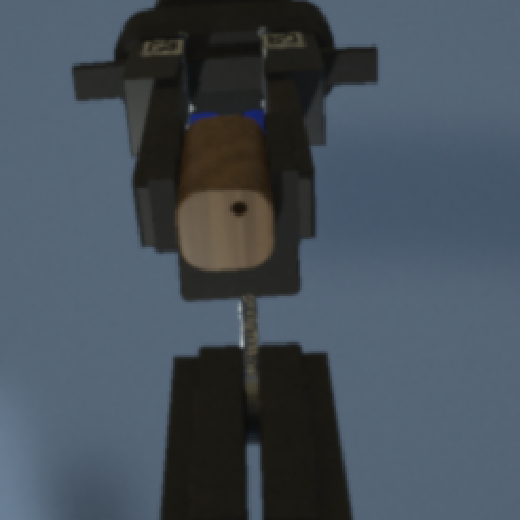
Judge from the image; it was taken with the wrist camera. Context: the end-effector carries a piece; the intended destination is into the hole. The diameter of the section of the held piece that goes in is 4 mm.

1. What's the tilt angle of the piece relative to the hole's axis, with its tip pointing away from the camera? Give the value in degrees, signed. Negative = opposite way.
3
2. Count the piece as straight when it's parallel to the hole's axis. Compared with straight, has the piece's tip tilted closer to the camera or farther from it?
Farther from the camera.
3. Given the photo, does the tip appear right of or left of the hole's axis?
Right
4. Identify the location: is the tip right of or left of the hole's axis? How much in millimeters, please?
1 mm right
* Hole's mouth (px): (239,208)
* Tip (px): (248,301)
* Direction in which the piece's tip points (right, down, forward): [-0.01, -0.46, 0.89]
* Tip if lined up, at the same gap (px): (242,301)
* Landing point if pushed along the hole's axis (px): (244,208)
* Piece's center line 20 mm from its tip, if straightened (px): (251,357)
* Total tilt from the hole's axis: 3°
